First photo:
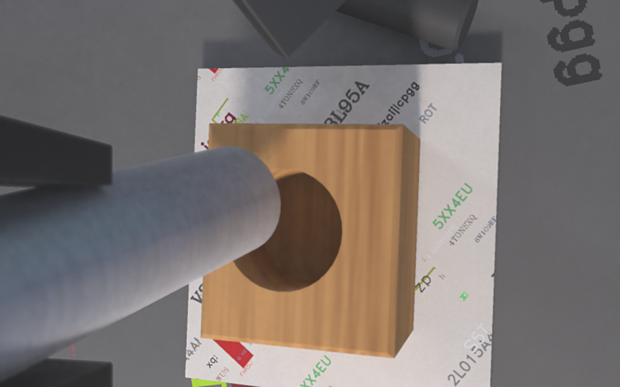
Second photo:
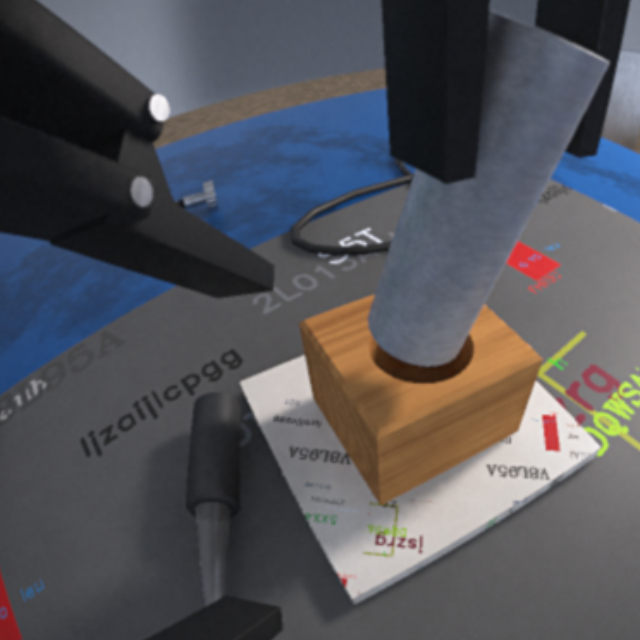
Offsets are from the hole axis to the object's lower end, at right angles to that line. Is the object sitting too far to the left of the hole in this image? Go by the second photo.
Yes

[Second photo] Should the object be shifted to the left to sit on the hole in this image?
No

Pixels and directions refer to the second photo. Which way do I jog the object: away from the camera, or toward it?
away

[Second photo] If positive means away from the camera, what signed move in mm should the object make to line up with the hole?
+9.7 mm

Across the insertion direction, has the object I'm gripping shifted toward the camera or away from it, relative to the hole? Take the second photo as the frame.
It has shifted toward the camera.

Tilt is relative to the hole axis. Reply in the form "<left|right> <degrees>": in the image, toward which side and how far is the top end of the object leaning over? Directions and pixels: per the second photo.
right 15
